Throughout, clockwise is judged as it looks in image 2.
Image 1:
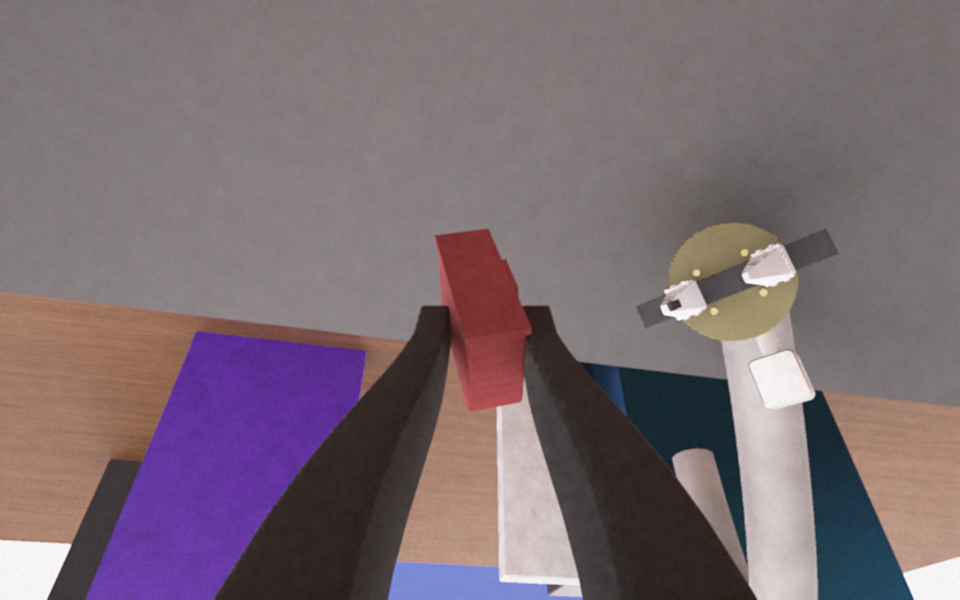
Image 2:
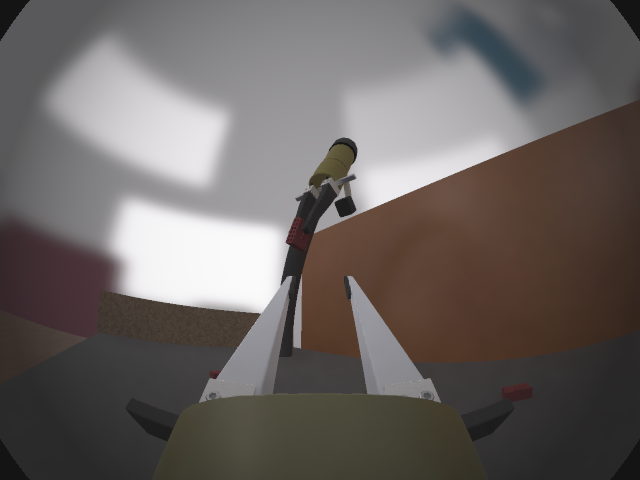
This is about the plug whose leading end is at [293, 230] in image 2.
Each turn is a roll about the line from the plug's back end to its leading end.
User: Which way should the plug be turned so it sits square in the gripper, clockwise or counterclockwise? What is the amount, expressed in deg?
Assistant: counterclockwise, 13°

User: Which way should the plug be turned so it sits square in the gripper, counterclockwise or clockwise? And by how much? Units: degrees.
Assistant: counterclockwise, 13°

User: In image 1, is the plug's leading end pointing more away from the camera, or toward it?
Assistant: away
